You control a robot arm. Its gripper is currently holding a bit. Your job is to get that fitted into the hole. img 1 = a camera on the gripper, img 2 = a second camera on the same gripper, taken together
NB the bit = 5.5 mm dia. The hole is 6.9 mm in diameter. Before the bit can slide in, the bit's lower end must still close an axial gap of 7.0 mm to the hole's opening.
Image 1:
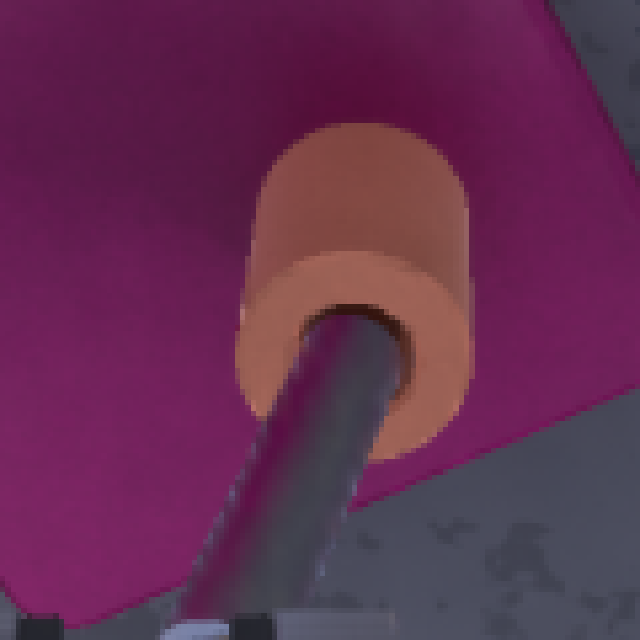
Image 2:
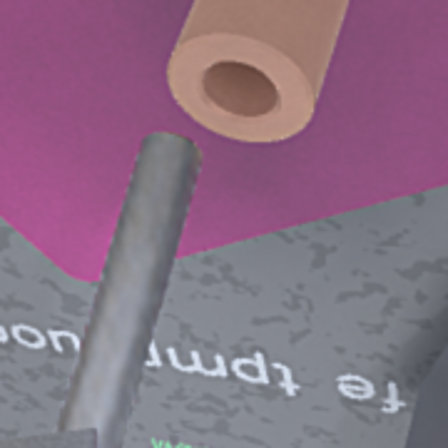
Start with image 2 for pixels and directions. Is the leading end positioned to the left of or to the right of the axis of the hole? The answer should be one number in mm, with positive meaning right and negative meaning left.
-3.6
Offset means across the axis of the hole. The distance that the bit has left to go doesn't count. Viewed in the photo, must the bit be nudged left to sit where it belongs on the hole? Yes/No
No
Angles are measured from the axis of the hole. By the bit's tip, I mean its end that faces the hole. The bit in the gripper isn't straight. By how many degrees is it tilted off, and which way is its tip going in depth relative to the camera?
9°, tip toward the camera
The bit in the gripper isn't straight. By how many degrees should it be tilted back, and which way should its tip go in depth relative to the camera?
9°, tip away from the camera
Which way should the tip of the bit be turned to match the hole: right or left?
Right
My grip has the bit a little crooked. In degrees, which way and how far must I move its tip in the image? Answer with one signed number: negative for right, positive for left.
-5°
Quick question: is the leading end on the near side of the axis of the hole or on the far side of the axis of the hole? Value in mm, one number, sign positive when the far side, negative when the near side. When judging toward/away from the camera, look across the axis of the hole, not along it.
1.6
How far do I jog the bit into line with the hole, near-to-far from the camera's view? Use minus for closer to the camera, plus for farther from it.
-1.6 mm
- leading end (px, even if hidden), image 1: (353, 356)
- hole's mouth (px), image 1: (353, 362)
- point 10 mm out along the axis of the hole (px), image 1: (348, 448)
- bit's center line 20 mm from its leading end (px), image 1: (267, 550)
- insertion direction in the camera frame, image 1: [0.09, -0.52, 0.85]
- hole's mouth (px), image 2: (238, 92)
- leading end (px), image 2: (173, 145)
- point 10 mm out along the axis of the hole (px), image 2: (207, 176)
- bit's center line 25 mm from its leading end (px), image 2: (95, 411)
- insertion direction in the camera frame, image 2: [0.33, -0.84, 0.42]
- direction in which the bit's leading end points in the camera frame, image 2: [0.27, -0.92, 0.28]
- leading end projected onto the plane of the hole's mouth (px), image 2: (196, 88)
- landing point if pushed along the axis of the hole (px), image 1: (357, 299)
